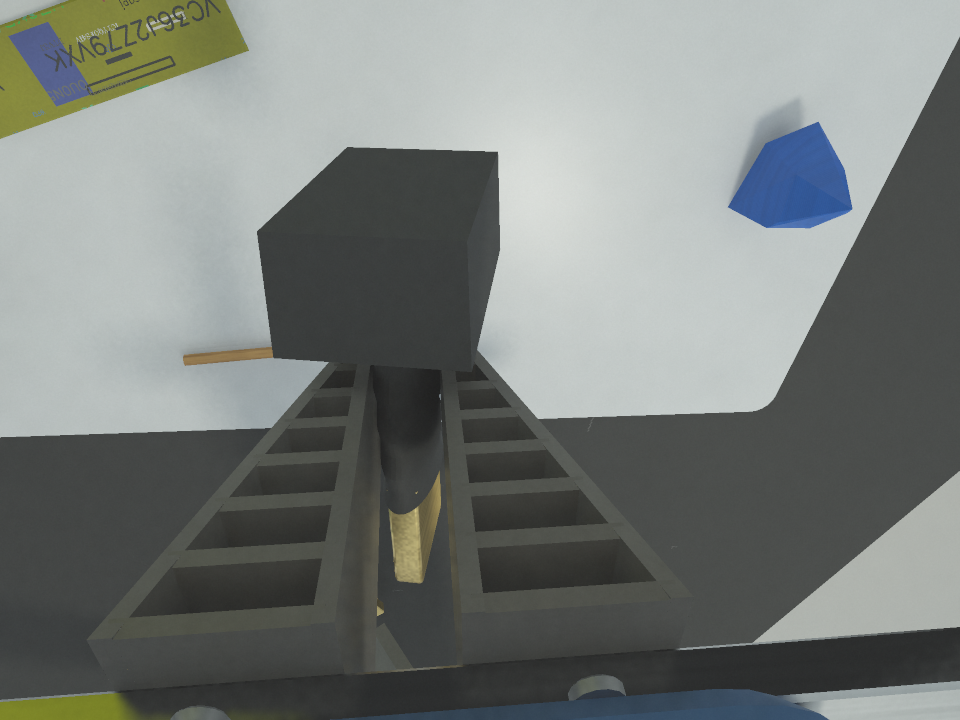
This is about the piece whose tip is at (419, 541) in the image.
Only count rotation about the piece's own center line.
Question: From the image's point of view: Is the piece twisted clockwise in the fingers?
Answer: yes

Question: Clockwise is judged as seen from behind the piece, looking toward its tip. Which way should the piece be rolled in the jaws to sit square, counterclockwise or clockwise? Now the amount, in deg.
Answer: 12.0° counterclockwise

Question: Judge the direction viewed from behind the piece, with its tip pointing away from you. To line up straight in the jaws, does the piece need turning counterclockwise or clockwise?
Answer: counterclockwise

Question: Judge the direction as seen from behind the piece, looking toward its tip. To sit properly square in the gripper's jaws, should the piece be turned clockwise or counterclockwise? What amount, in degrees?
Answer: 12.0° counterclockwise

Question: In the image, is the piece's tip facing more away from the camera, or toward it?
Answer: away
